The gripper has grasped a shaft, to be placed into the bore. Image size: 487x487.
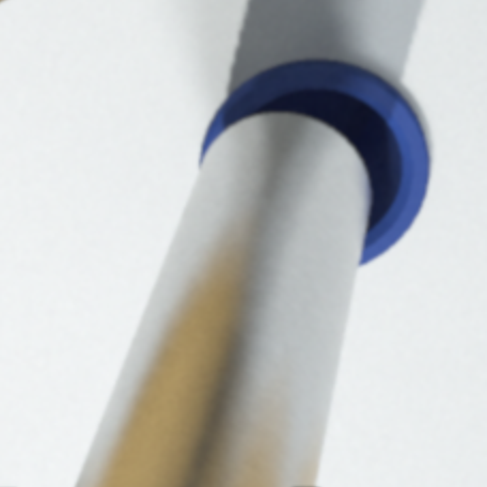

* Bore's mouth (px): [315, 174]
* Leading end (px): [283, 193]
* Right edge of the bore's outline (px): [403, 159]
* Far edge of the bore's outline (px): [328, 253]
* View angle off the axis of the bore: 24.1°
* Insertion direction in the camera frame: [0.00, -0.34, 0.94]
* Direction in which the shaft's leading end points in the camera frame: [0.18, -0.33, 0.93]
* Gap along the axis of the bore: 10.7 mm
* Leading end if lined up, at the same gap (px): [323, 217]
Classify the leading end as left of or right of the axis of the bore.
Left
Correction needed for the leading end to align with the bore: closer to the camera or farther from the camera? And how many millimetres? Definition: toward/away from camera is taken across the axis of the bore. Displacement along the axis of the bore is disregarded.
Farther, 3.3 mm
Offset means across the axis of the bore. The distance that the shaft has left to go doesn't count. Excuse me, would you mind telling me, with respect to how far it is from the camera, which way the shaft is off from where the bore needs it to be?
Too near the camera
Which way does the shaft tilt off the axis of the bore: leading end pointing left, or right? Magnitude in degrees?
Right, 10.2°
